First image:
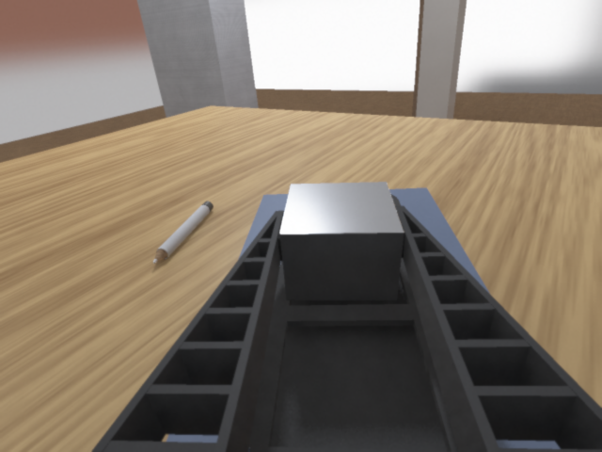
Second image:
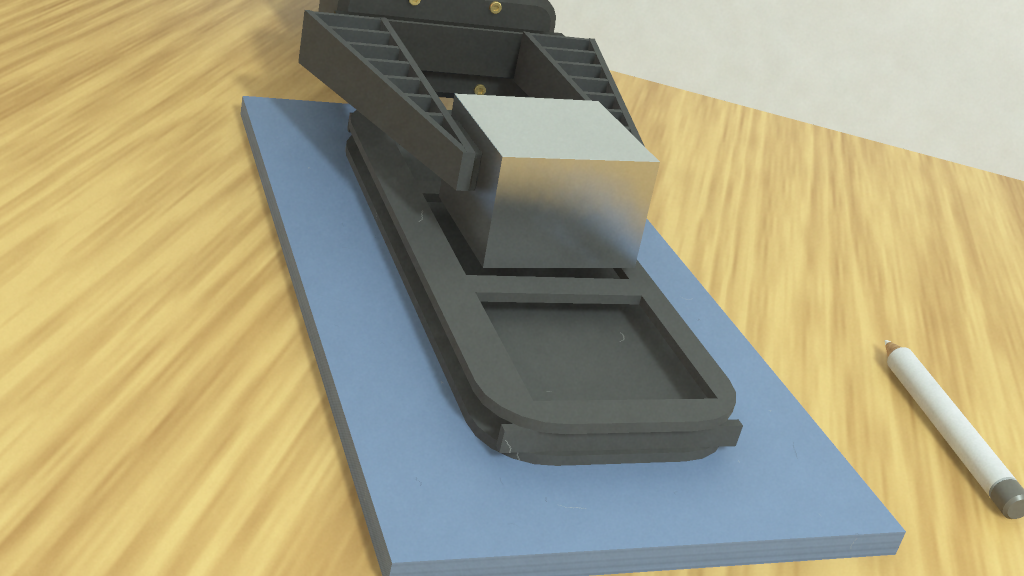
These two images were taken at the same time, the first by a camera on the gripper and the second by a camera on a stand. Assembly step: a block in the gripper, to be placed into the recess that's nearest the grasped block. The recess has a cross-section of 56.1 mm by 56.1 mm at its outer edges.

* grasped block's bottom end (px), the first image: (339, 267)
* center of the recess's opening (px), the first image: (346, 269)
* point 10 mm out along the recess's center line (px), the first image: (345, 254)
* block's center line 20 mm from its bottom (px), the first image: (339, 235)
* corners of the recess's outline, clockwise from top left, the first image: (298, 243), (391, 241), (409, 304), (289, 305)
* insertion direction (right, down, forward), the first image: [0.08, 0.88, 0.48]
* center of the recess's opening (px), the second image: (522, 234)
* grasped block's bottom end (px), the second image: (533, 231)
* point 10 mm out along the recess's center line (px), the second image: (528, 208)
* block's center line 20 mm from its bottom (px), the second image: (544, 176)
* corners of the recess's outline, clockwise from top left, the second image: (422, 193), (571, 200), (629, 279), (465, 274)
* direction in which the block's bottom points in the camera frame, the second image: [-0.17, 0.87, 0.46]
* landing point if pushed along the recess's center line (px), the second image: (532, 235)
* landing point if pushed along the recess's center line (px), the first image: (339, 269)

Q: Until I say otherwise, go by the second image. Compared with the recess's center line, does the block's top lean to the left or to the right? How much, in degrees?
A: 2° left

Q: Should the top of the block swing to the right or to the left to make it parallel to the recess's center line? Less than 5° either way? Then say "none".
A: none

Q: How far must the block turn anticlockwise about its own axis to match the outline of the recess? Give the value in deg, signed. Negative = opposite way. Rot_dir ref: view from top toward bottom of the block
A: 0

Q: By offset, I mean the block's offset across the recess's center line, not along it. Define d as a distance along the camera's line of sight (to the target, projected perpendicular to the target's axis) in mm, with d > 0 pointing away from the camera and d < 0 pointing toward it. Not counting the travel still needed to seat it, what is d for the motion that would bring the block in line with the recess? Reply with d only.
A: -1
